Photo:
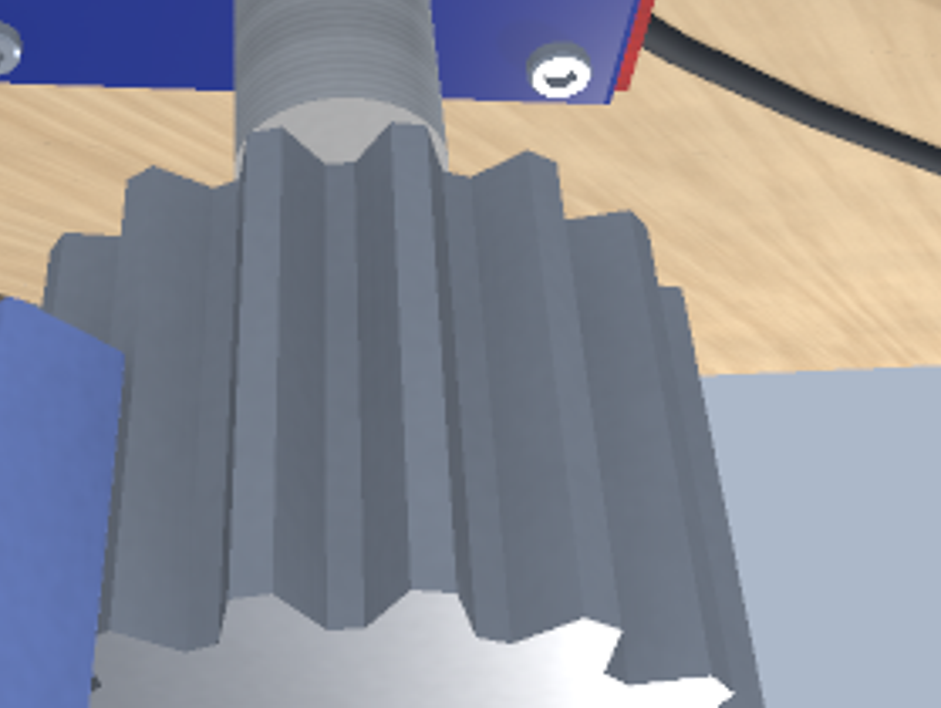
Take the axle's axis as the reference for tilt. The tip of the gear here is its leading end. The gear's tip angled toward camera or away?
away

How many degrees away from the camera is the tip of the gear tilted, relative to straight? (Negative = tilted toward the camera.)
2.2°

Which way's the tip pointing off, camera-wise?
Away from the camera.

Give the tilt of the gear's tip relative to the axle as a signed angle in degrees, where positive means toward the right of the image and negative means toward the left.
+2.0°

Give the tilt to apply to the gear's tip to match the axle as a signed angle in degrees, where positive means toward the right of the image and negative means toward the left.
-2.0°

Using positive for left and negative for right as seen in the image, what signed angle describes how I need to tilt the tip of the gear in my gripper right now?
2.0°
